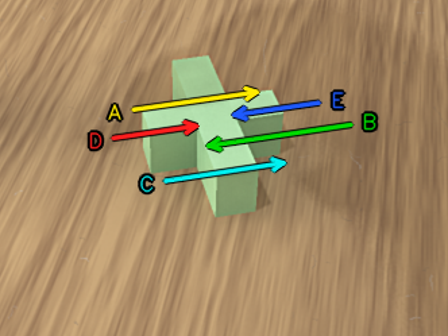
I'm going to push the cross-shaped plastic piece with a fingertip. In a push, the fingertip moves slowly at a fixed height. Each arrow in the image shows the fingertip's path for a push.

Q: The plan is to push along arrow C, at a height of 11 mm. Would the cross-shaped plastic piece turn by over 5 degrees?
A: Yes.
